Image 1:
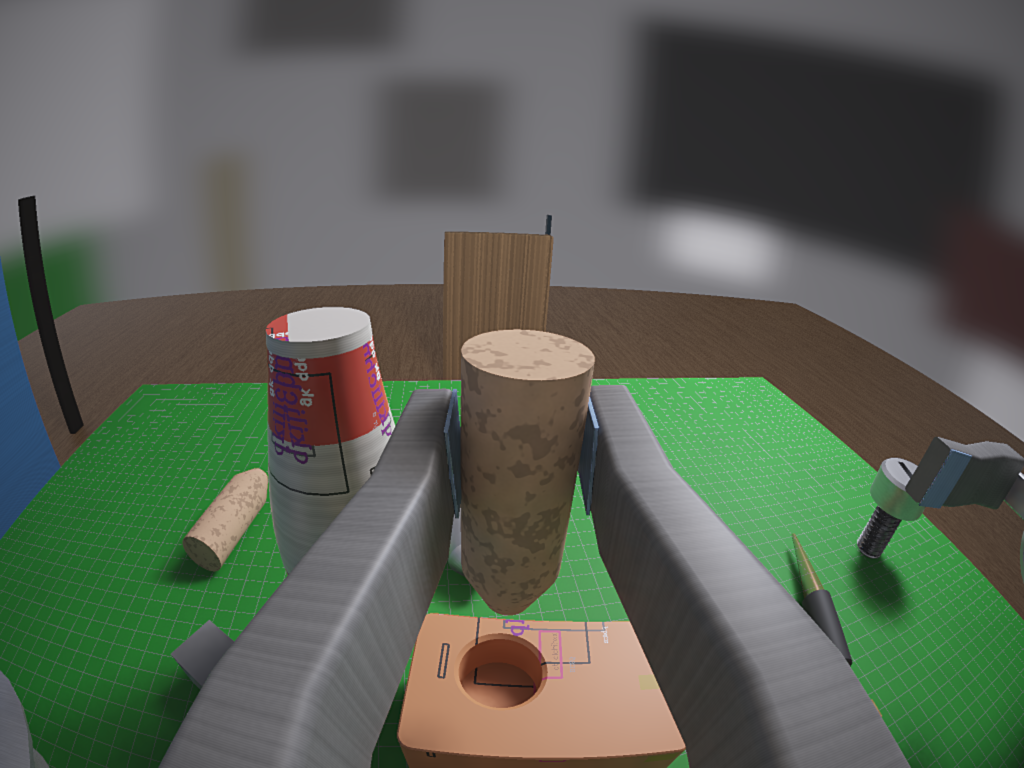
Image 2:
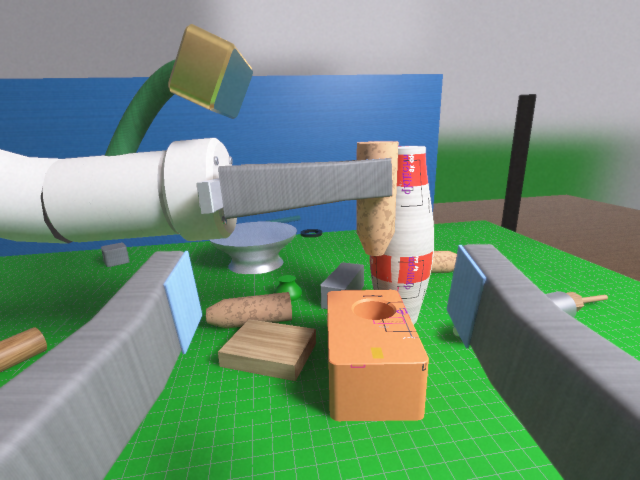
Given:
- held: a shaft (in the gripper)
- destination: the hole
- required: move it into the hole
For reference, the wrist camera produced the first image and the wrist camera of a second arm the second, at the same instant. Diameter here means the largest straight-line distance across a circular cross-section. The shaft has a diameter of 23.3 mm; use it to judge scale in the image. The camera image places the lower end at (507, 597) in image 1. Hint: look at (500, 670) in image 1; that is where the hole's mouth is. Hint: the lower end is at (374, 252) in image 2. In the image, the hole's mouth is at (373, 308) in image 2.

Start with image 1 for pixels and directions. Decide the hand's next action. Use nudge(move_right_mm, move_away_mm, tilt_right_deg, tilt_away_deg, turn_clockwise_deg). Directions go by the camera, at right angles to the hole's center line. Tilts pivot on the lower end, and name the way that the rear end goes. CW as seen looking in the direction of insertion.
nudge(-0.1, 0.1, 0, 0, 0)

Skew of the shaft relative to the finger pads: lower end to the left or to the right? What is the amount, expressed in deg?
left, 5 degrees

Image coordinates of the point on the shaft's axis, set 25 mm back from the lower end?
(513, 528)

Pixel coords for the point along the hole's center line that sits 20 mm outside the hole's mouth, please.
(503, 637)

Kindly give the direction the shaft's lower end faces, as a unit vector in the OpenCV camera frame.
[-0.06, 0.90, 0.43]

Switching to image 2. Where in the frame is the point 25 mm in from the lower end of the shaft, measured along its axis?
(375, 213)

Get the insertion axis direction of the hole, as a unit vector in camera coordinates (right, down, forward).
[0.03, 0.95, 0.31]

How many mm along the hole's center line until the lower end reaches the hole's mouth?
39.1 mm

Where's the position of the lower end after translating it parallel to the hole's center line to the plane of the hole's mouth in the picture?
(373, 308)

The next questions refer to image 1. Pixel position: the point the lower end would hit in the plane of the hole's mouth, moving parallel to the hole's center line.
(501, 670)

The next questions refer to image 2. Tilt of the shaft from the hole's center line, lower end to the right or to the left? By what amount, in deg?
0 degrees
